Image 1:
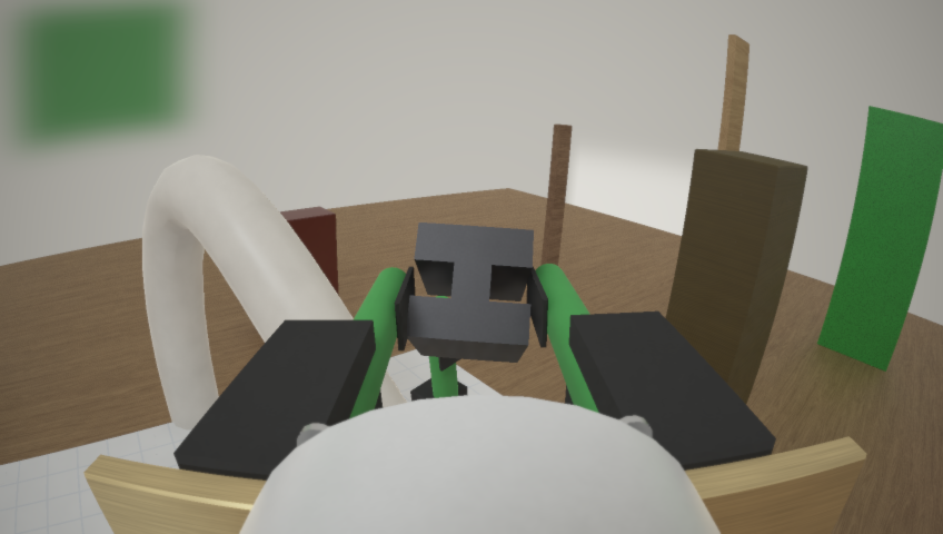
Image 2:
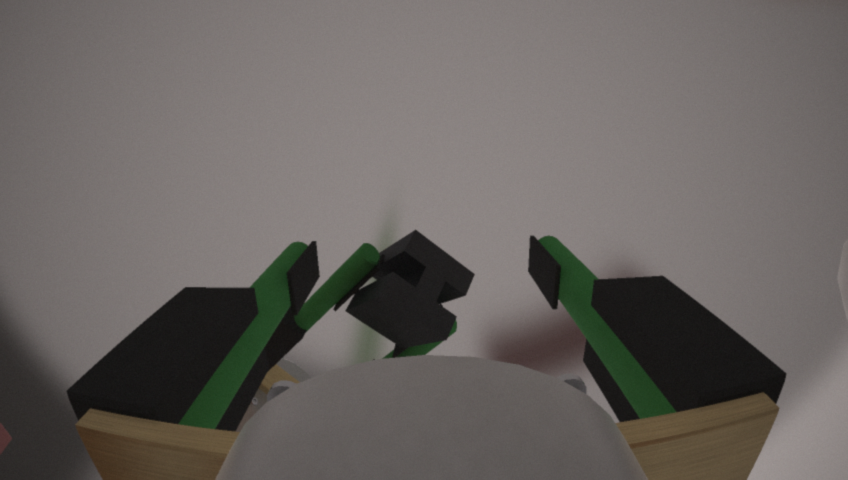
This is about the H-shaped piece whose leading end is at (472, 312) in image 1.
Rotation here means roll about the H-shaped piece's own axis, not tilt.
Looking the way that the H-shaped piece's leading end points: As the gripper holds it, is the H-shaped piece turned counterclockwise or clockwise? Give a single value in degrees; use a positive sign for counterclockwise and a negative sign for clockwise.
-6
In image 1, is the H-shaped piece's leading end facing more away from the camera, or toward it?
away
